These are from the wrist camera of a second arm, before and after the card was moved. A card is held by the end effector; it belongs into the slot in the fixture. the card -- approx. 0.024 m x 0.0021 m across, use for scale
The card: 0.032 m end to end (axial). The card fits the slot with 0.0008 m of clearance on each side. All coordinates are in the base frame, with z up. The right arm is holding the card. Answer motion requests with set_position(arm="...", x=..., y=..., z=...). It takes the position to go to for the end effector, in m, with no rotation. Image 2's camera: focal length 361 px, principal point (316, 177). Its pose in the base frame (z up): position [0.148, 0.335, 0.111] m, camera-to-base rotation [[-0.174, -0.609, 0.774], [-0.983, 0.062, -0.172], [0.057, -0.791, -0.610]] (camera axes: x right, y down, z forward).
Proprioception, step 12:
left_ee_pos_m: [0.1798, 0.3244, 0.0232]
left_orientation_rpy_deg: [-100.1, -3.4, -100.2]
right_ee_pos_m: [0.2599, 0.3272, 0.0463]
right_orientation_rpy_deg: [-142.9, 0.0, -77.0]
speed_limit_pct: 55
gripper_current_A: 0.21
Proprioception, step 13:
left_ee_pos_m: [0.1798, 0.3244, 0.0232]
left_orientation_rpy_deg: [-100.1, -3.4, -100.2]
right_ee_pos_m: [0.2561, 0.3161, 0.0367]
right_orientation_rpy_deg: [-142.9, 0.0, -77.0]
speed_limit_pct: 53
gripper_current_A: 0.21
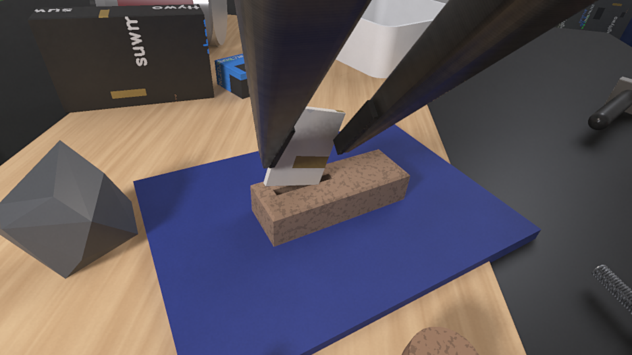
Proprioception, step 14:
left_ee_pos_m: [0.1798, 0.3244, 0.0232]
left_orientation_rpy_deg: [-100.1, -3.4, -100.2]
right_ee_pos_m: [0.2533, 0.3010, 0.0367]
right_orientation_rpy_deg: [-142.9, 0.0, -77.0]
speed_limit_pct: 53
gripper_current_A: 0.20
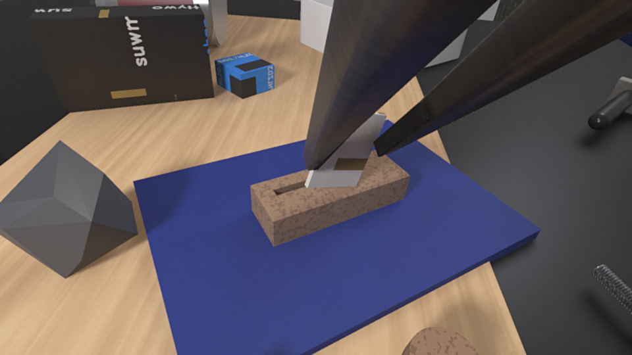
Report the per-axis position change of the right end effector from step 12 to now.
[-0.0066, -0.0262, -0.0096]

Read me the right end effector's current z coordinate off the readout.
0.0367
